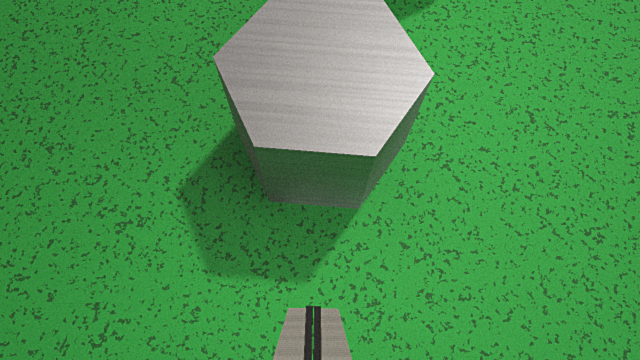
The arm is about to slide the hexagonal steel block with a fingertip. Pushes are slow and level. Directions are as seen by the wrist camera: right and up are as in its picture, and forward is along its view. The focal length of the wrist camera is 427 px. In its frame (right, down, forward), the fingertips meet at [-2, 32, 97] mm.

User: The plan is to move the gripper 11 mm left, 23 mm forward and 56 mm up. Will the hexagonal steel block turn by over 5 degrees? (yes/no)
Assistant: yes

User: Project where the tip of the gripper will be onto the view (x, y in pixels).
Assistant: [274, 93]

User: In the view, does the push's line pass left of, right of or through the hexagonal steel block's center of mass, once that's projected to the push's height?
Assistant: Left of it

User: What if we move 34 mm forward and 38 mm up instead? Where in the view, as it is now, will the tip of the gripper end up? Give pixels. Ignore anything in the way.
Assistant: [315, 159]

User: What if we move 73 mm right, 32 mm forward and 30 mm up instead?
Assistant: [555, 186]
